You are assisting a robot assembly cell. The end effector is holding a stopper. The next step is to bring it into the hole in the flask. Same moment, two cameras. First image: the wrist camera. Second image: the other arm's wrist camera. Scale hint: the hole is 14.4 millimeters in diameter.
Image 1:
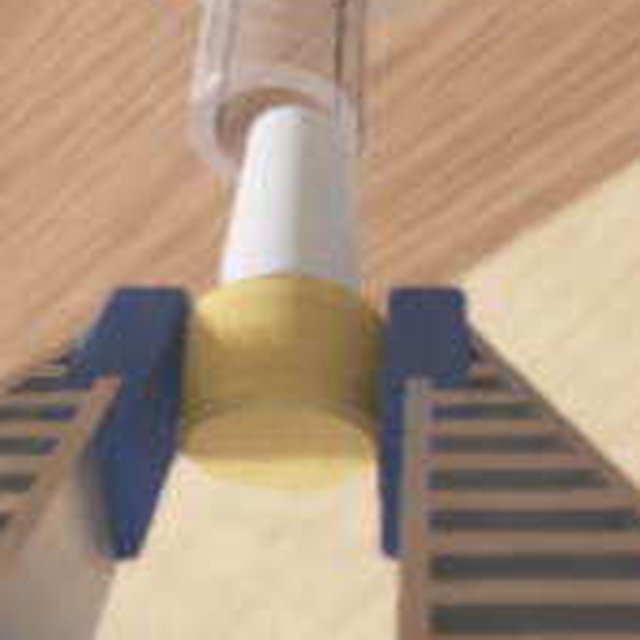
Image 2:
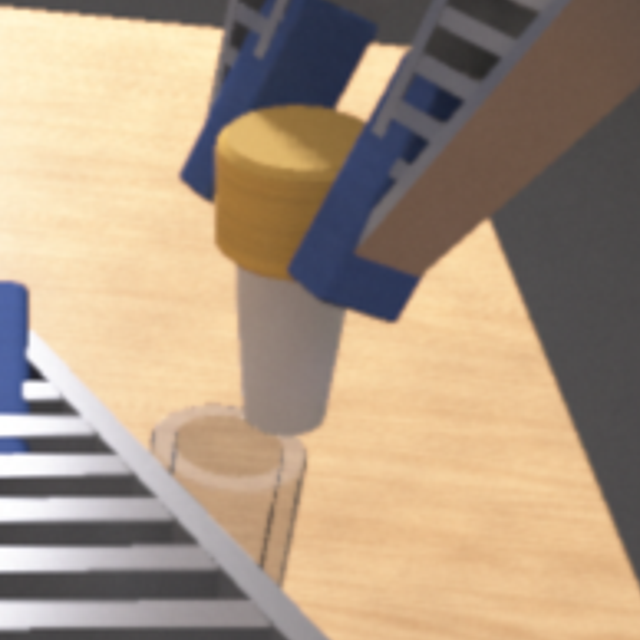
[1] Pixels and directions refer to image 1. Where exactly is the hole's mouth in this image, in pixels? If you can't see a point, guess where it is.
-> (276, 134)
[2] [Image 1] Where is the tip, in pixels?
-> (300, 140)
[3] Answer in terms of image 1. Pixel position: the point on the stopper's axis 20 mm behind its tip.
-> (291, 289)
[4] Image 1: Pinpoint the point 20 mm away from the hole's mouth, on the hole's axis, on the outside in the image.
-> (263, 260)
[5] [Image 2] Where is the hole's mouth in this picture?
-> (229, 445)
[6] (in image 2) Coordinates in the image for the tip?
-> (283, 412)
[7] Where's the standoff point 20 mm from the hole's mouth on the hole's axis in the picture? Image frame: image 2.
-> (250, 311)
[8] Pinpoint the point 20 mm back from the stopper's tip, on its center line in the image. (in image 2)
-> (293, 276)
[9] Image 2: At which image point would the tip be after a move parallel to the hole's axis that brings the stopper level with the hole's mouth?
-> (276, 454)
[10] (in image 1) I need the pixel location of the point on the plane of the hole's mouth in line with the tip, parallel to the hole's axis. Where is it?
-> (303, 101)
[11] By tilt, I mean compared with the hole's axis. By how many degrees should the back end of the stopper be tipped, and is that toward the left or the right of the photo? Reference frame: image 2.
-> 5°, toward the right.
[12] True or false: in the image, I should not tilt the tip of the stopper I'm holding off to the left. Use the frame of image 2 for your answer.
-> False
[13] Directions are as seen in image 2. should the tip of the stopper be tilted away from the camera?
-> no
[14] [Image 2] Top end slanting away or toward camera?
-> toward
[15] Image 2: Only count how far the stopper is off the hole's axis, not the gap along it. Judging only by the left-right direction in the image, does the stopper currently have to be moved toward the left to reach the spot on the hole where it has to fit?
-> Yes
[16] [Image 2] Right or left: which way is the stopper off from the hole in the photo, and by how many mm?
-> Right, 6.2 mm
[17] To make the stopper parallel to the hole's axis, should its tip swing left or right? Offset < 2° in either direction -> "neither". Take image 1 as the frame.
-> neither
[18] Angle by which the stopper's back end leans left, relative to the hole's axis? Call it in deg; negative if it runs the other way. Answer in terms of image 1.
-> -1
